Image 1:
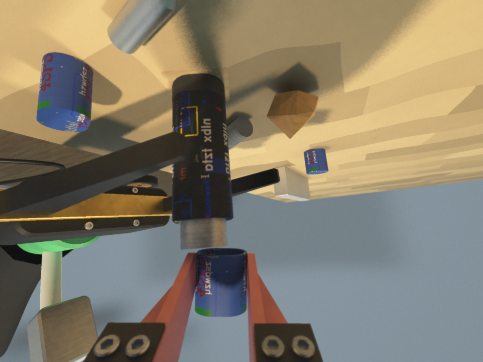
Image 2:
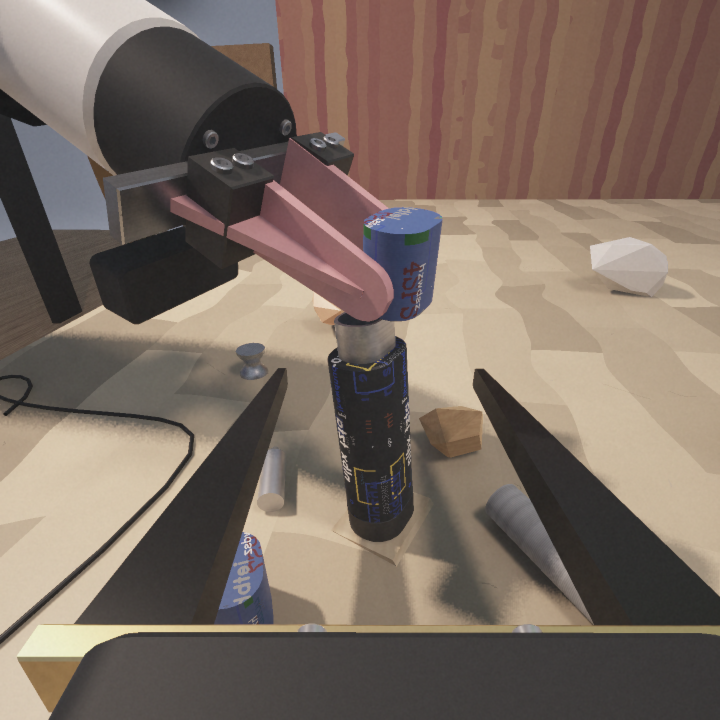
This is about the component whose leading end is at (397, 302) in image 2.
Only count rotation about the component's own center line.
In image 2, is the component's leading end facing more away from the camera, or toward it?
away
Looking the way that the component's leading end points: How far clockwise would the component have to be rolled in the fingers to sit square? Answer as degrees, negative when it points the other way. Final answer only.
0
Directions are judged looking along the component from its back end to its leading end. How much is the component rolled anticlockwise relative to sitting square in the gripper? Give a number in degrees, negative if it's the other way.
0
